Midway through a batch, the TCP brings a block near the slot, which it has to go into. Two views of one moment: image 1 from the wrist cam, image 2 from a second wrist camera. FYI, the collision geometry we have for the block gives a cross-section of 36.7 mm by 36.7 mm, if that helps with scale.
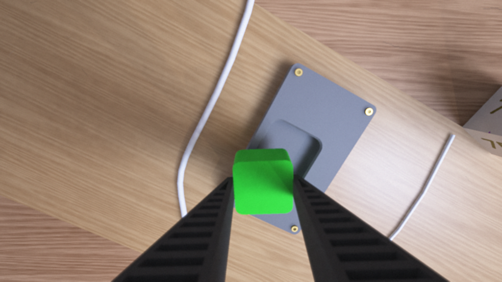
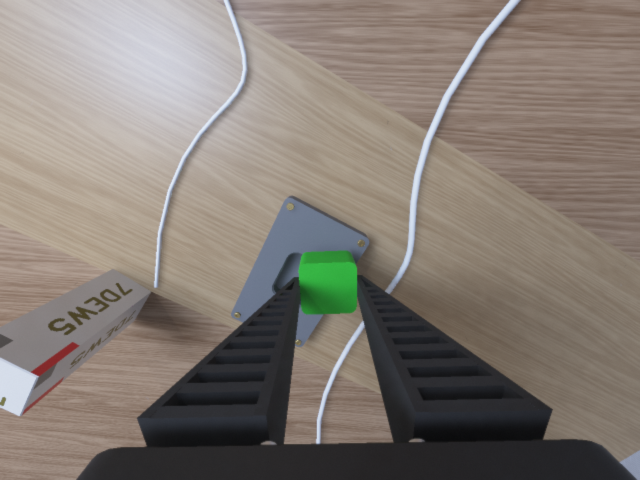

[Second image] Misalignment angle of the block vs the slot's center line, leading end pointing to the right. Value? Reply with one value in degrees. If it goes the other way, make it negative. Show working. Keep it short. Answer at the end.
Leading end at (327, 274)
20 mm back along its center line: (328, 287)
If it were straight, that would be at (327, 288)
The difference has a component of 1.0 px to the right
At about 1.53 px/mm, that's 1.0 / 1.53 = 0.7 mm
Its tail end leans asin(0.7 / 20) = 2° that way, so its leading end points to the left
Answer: -2
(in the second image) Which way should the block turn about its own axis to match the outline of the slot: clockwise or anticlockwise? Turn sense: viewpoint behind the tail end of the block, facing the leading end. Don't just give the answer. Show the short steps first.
Across its leading end, its midline runs from (302, 275) to (352, 273)
Matched to the slot, that would run from (304, 263) to (348, 285)
So it's rolled about 30° anticlockwise
Answer: clockwise
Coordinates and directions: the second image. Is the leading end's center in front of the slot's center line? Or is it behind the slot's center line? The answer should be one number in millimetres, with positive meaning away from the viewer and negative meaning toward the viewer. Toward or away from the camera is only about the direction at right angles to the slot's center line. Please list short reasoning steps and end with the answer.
The second image: leading end at (327, 274), slot at (304, 283)
The first image: leading end at (262, 173), slot at (286, 154)
Let g be the gap along the axis, d the offset away from the second image's camera, and s the offset to the right in the second image
s ≈ 16.6 mm
In the second image it looks -9.3 mm out along the axis: 0.5 g + 0.86 d - 0.08 s = -9.3
In the first image it looks 3.7 mm out along the axis: 0.34 g - 0.77 d - 0.54 s = 3.7
Solving: g = 7.0 mm, d = -13.3 mm
Answer: -13.3
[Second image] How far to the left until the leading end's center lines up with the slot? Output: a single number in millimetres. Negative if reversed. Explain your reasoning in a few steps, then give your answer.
Leading end at (327, 274), slot at (304, 283)
Gap along the axis ≈ 7.1 mm
Pushed straight in, it lands at (327, 270)
Its miss has a component of 21.4 px to the right
Scale that way ≈ 1.29 px/mm
Offset = 21.4 / 1.29 = 16.6 mm
Answer: 16.6
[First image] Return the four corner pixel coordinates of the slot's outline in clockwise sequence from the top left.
(275, 117), (324, 142), (296, 188), (248, 165)
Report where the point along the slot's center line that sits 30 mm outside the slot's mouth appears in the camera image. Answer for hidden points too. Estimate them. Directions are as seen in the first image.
(294, 169)
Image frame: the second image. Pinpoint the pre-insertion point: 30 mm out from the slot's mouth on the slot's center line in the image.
(299, 306)
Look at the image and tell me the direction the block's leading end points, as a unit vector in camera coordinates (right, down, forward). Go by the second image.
[0.01, -0.29, 0.96]
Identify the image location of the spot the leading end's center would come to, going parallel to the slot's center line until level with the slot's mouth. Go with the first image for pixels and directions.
(261, 169)
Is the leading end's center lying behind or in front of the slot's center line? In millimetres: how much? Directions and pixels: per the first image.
5.0 mm behind
